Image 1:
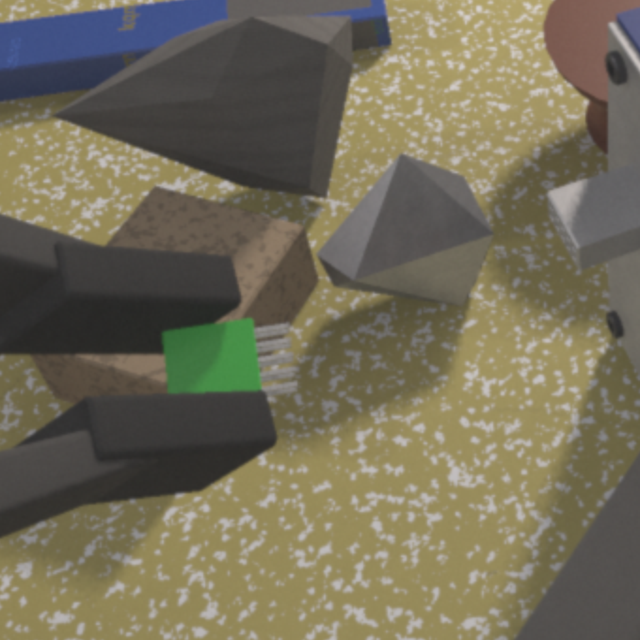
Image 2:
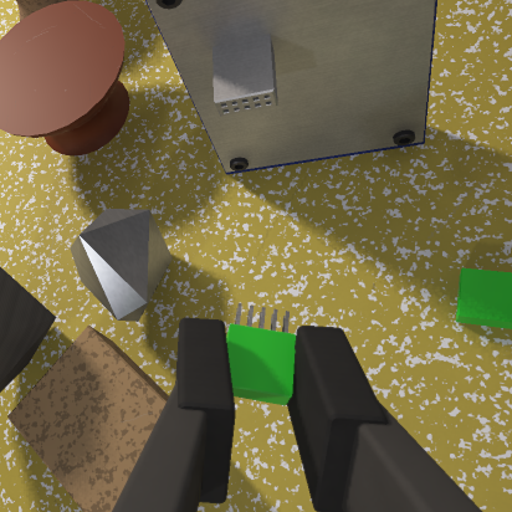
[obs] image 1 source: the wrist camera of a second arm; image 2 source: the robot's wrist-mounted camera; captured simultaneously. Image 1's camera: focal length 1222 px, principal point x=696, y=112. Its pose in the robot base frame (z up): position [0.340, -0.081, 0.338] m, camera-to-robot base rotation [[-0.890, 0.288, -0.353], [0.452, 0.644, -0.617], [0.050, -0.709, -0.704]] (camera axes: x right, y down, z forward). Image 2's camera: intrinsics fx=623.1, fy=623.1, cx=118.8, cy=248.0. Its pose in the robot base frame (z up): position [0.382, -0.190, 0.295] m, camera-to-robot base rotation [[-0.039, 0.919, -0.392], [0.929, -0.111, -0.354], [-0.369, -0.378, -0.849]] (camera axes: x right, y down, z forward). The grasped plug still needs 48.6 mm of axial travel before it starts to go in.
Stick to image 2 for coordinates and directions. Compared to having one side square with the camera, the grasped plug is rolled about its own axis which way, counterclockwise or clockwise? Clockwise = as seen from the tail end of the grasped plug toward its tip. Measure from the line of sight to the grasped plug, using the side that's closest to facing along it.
Clockwise
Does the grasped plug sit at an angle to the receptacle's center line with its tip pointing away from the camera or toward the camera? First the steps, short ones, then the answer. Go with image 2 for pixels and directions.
Tip at x=262, y=310
10 mm back along its center line: x=258, y=353
If it were straight, that would be at x=265, y=355
The difference has a component of 1.7 px toward the camera
At about 1.13 px/mm, that's 1.7 / 1.13 = 1.5 mm
Its tail end leans asin(1.5 / 10) = 9° that way, so its tip points away from the camera
Answer: Away
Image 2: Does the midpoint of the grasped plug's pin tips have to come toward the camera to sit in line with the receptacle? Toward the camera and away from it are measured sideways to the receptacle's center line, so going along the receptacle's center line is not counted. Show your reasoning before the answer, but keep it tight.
Image 2: tip at x=262, y=310, receptacle at x=246, y=104
Image 1: tip at x=292, y=357, receptacle at x=562, y=231
Let g be the gap along the axis, d the offset away from image 2's camera, and s the offset to the right in image 2
s ≈ 1.4 mm
In image 2 it looks 44.2 mm out along the axis: 0.81 g + 0.59 d = 44.2
In image 1 it looks 48.8 mm out along the axis: 0.97 g + 0.2 d - 0.11 s = 48.8
Solving: g = 48.8 mm, d = 7.9 mm
Answer: Yes
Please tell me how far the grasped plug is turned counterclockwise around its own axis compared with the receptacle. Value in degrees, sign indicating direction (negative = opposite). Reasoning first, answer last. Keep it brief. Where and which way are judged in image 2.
Across its tip, its midline runs from x=237, y=306 to x=288, y=314
Matched to the receptacle, that would run from x=237, y=309 to x=288, y=310
So it's rolled about 19° clockwise
Answer: -19
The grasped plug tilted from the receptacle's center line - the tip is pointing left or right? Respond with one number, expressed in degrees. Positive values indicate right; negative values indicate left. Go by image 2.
7
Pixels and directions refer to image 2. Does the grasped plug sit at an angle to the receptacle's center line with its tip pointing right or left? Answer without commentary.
Right
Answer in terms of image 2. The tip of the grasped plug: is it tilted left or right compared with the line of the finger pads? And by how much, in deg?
Right, 6°
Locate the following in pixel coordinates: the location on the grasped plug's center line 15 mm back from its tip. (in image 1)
x=195, y=373
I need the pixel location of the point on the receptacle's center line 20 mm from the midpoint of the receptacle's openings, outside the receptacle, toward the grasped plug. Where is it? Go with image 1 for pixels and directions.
x=453, y=269
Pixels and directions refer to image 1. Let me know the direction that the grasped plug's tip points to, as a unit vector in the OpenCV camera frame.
[0.91, -0.10, 0.40]
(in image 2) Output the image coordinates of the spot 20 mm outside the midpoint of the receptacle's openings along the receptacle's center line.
x=249, y=177
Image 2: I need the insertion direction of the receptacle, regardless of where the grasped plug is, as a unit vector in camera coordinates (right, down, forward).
[0.04, -0.92, 0.39]
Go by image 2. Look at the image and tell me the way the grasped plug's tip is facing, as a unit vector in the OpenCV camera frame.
[0.20, -0.85, 0.49]
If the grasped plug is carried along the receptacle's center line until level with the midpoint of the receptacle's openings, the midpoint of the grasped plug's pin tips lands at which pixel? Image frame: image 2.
x=252, y=123
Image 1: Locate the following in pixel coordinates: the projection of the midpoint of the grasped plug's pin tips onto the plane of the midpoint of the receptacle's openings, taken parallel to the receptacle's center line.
x=563, y=260
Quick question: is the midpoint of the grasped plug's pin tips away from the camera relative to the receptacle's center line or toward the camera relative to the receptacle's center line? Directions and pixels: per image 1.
Away
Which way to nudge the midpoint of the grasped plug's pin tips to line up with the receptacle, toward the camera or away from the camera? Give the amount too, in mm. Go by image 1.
Toward, 6.5 mm
